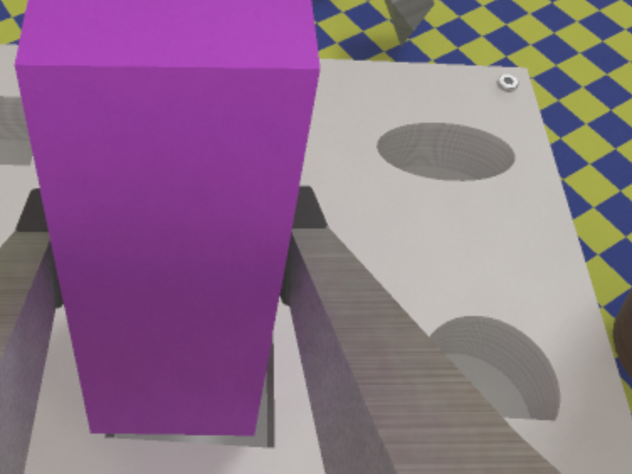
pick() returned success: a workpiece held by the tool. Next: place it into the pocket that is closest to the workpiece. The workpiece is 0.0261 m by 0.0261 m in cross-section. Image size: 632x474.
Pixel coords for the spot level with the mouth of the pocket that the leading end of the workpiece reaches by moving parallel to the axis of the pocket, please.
[174, 357]
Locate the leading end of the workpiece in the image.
[174, 355]
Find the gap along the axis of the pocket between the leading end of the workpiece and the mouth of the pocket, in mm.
1
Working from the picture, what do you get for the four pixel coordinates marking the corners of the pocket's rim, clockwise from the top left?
[122, 284], [272, 292], [275, 448], [104, 437]
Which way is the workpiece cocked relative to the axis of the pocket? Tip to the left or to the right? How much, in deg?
0°
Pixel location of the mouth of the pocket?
[193, 360]
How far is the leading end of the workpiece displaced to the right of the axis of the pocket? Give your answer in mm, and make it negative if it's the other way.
-3
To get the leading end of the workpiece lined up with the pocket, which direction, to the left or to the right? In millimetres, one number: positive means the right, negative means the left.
+3
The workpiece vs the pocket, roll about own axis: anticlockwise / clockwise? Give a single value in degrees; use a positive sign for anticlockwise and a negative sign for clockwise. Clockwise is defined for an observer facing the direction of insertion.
+3
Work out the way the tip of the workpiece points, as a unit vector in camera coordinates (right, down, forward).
[0.00, 0.68, 0.73]
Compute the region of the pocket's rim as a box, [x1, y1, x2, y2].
[104, 284, 275, 448]
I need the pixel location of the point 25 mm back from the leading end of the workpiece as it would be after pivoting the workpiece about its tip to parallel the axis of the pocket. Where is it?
[173, 281]
